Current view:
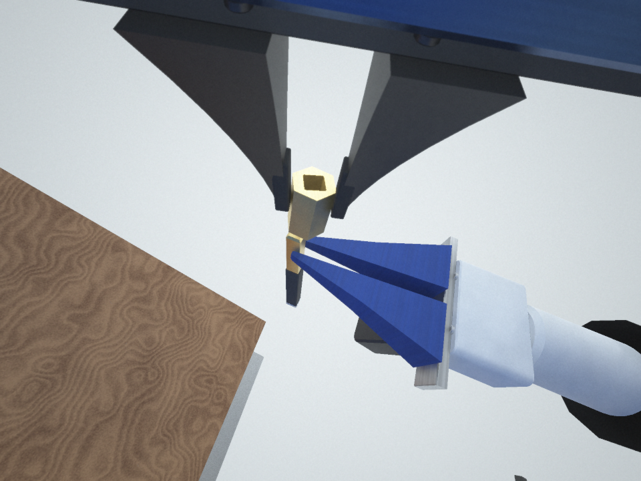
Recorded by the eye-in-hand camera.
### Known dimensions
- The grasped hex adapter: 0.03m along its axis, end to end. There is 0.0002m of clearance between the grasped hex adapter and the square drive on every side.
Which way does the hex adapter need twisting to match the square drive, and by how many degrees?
Clockwise, 28°
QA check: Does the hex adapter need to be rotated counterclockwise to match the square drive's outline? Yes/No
No
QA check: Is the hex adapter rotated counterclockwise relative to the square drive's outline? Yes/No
Yes
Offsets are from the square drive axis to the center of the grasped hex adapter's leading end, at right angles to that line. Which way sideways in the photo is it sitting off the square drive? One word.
right
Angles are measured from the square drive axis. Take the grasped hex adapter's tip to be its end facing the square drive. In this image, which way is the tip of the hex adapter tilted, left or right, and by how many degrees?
Left, 4 degrees
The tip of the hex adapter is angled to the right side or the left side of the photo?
It is angled to the left side.
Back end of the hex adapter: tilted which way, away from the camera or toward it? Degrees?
Away from the camera, 3°
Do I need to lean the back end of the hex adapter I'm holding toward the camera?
Yes.
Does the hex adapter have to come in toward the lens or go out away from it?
out
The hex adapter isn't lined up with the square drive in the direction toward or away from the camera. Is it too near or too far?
Too near
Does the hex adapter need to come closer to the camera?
No.
